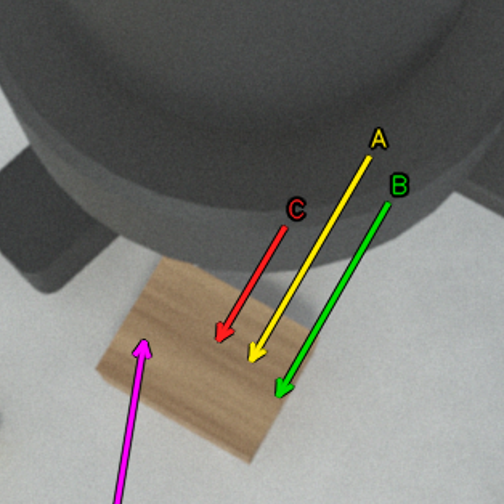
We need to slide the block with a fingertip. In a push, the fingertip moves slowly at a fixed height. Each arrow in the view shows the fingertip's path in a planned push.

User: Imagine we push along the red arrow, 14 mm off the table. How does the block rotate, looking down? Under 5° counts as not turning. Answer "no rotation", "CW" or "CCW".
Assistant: no rotation

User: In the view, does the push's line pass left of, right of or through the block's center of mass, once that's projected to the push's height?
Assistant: Through it

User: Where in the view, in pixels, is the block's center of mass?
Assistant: [209, 360]

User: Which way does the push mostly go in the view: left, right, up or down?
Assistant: down

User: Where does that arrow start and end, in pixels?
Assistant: From [284, 228] to [219, 338]
